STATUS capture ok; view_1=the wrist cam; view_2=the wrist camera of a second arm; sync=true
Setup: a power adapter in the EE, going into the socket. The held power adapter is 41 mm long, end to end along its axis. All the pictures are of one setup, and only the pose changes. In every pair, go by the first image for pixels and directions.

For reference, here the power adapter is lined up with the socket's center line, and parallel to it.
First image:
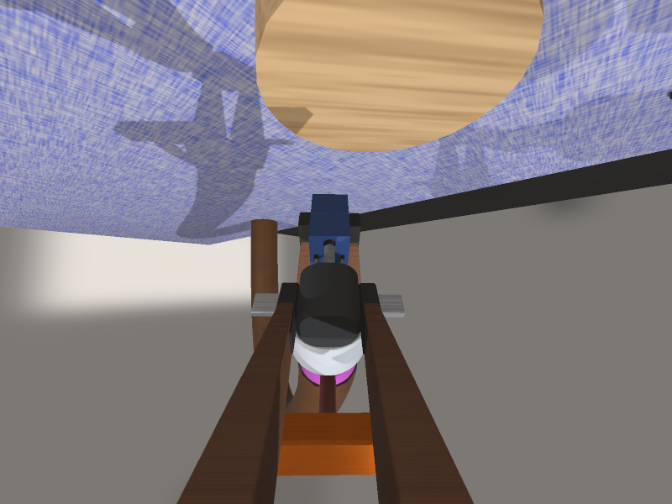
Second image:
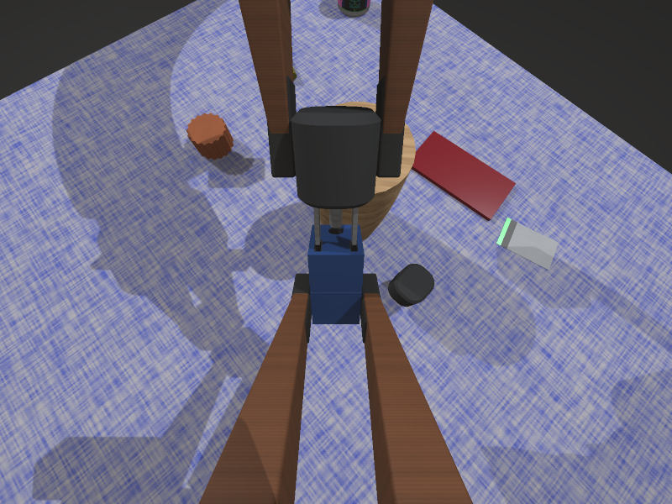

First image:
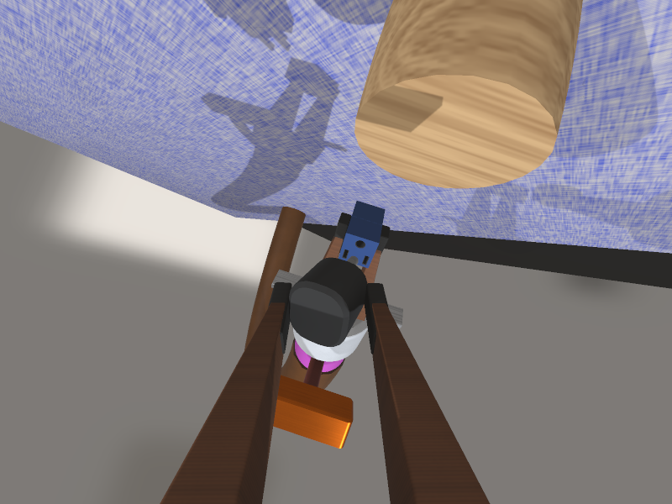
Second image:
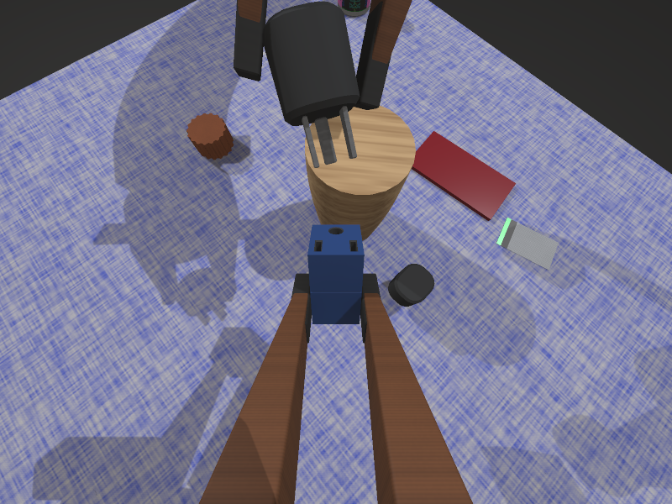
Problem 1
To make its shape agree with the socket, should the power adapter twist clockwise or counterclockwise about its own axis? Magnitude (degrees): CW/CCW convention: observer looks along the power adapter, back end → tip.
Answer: Clockwise, 10°

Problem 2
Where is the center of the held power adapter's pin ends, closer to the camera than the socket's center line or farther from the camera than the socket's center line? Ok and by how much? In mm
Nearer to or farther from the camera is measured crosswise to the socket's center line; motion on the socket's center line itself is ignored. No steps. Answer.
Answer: Closer, 10 mm
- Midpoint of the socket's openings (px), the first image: (357, 251)
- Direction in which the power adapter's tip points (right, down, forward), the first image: [0.39, -0.38, 0.84]

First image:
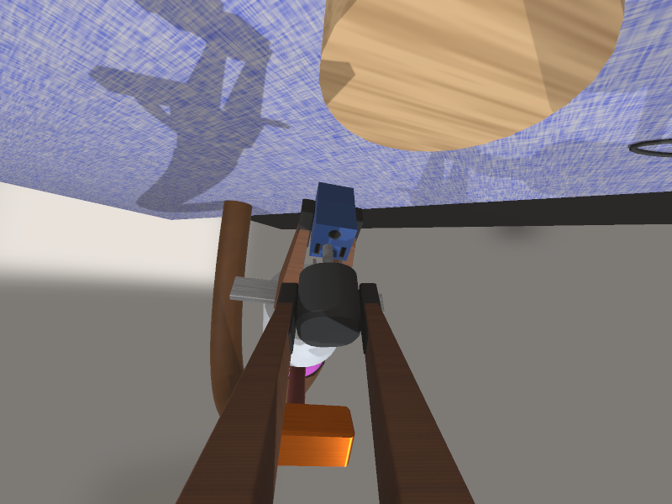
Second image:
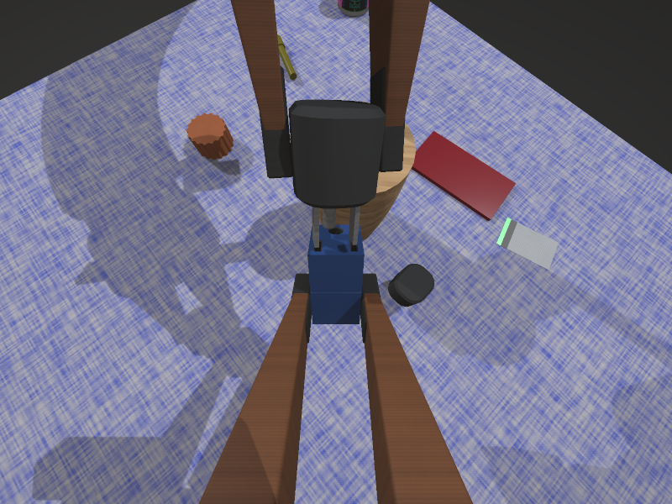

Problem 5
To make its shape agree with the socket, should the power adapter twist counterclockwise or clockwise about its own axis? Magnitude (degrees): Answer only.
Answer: Clockwise, 10°

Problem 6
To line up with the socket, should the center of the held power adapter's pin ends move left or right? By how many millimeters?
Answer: Right, 2 mm

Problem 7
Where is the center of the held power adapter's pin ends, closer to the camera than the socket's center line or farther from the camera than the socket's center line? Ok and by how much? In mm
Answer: Farther, 4 mm
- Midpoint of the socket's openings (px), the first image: (332, 243)
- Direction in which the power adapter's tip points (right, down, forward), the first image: [-0.04, -0.72, 0.69]

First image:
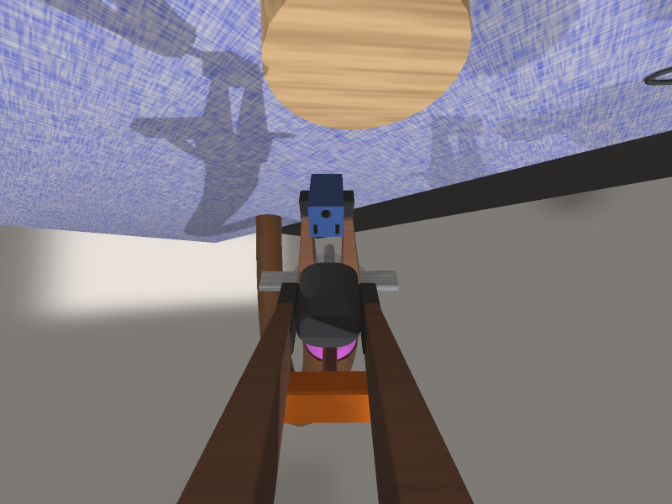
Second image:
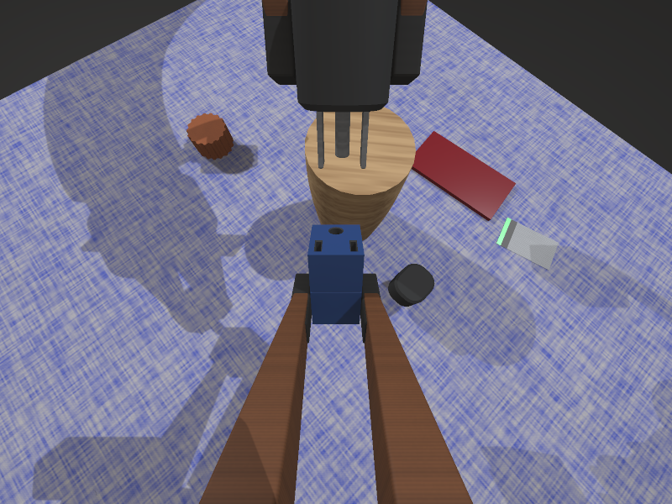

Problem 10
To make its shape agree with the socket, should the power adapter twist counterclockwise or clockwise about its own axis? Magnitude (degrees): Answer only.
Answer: Counterclockwise, 1°

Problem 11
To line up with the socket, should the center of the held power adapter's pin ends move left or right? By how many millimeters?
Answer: Left, 2 mm

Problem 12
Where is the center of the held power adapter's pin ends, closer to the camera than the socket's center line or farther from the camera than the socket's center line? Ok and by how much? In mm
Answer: Closer, 2 mm
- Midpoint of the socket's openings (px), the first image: (326, 222)
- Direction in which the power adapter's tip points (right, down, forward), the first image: [-0.01, -0.71, 0.70]
